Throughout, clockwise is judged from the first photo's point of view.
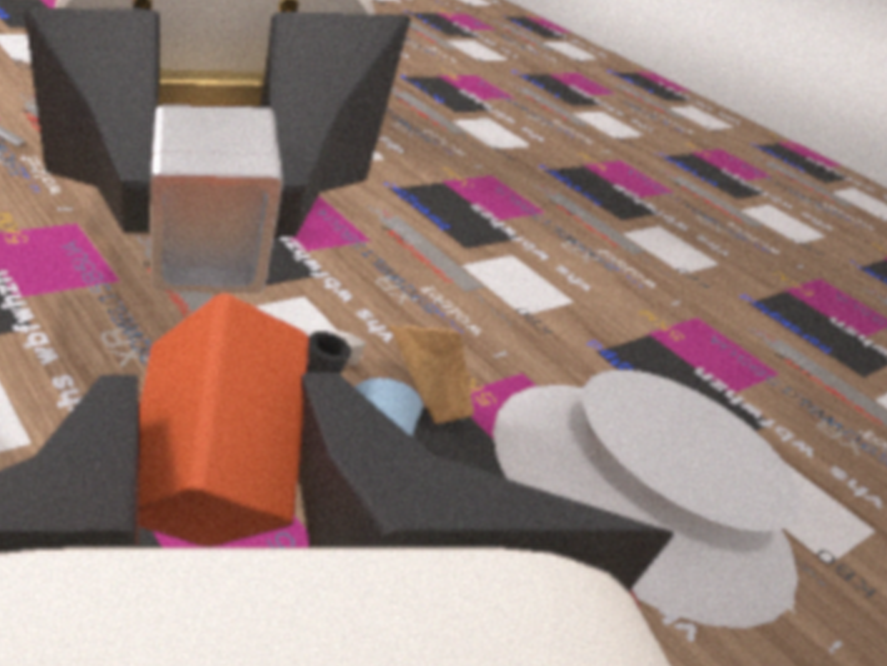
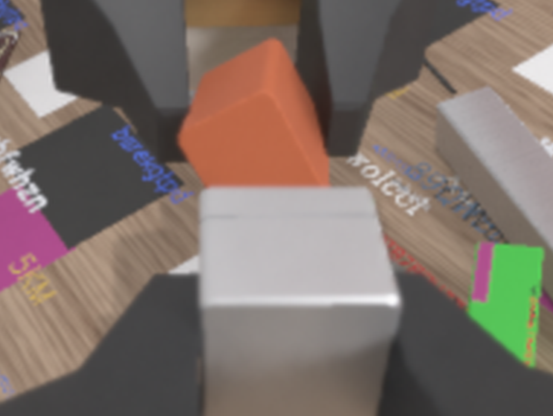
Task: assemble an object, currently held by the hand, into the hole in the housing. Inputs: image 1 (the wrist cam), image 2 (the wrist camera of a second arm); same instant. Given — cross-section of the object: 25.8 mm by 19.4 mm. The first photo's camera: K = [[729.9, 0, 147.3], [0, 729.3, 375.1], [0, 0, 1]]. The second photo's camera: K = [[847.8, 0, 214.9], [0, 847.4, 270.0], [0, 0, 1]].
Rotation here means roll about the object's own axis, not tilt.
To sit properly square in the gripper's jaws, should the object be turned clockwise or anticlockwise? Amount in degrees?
Anticlockwise, 29 degrees
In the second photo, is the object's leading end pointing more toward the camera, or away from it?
Toward
